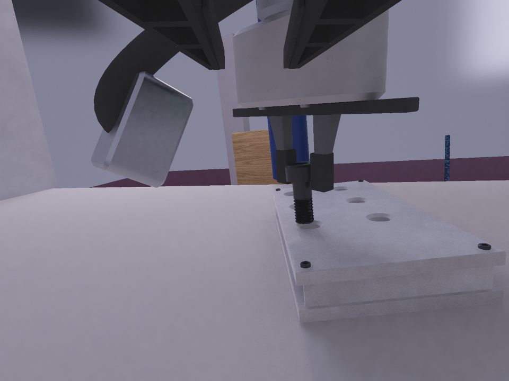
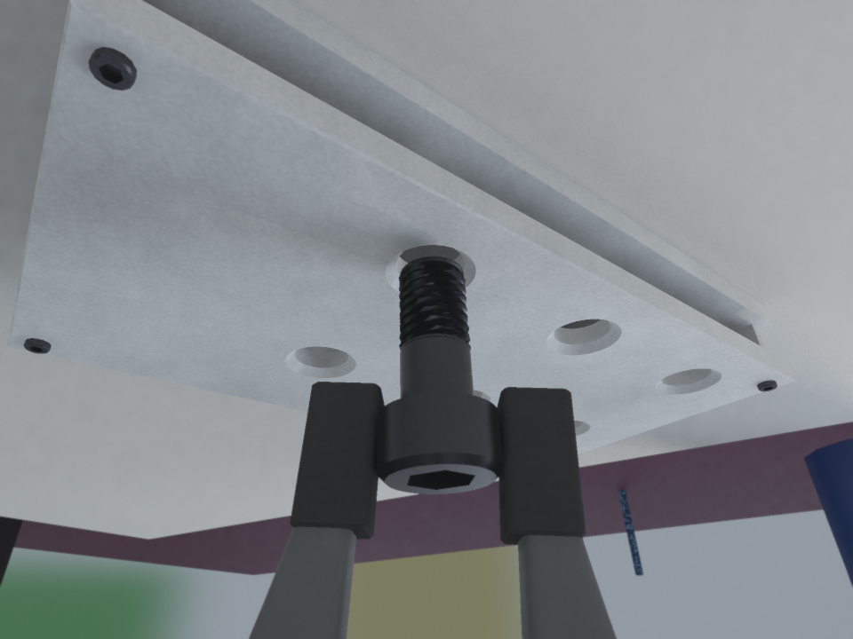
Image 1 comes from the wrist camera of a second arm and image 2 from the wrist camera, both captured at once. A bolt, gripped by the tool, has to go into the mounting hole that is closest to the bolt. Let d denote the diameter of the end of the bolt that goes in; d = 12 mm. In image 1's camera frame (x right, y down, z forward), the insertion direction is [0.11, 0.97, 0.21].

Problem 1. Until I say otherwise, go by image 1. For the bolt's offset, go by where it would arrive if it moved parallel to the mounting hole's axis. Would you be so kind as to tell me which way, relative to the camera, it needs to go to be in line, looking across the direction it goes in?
Away from the camera
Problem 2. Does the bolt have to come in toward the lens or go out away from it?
out
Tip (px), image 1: (304, 221)
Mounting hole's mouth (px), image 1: (309, 224)
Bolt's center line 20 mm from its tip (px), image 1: (302, 190)
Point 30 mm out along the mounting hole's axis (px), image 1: (306, 178)
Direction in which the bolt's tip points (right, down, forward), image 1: [0.11, 0.97, 0.21]
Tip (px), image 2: (431, 274)
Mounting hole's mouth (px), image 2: (430, 273)
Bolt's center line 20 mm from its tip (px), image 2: (436, 375)
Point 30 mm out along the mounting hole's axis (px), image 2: (437, 424)
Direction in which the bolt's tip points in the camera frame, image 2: [-0.03, -0.86, 0.51]
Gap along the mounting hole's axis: 0.32 cm
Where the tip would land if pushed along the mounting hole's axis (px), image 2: (431, 260)
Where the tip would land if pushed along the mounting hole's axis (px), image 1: (305, 226)
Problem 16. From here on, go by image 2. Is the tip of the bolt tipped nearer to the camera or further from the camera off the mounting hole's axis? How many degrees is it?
0°
